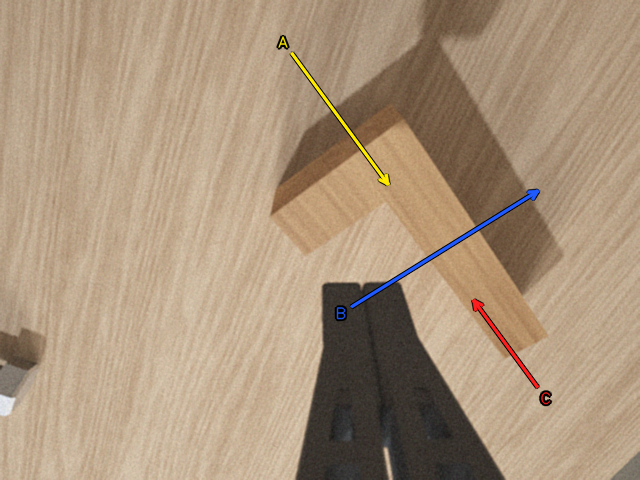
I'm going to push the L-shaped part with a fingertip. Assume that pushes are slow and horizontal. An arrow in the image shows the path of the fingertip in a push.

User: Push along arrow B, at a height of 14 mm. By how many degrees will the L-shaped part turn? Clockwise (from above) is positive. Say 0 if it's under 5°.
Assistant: -49

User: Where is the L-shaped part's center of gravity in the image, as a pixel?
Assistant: (422, 229)
